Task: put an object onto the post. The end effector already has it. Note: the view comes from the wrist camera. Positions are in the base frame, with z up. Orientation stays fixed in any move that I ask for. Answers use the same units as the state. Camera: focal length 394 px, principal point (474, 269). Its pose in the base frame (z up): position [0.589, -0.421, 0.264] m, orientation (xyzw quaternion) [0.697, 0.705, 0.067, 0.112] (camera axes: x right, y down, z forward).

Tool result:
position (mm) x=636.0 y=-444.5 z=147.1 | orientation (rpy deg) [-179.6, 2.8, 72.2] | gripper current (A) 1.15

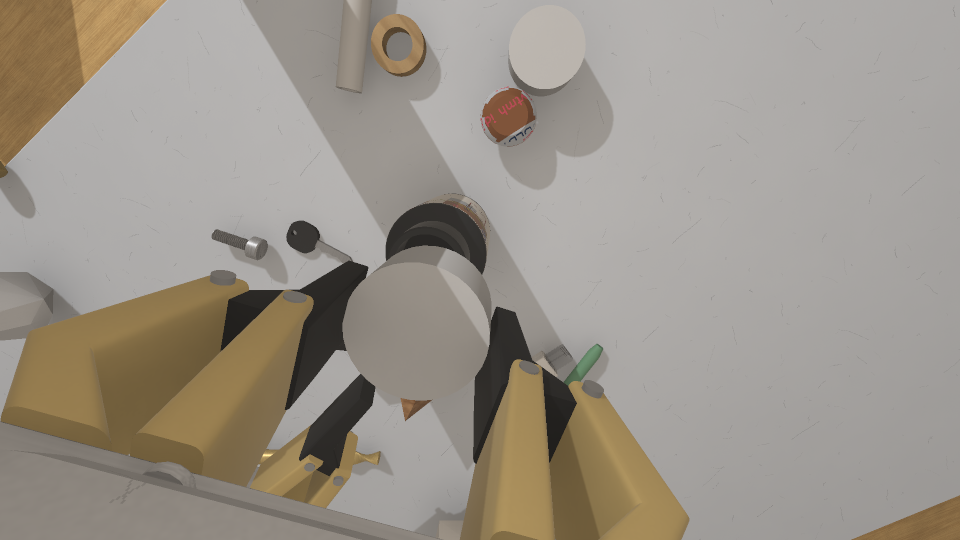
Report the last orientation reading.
[-179.6, 2.8, 72.2]
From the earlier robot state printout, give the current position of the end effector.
x=636.0 y=-444.5 z=147.1
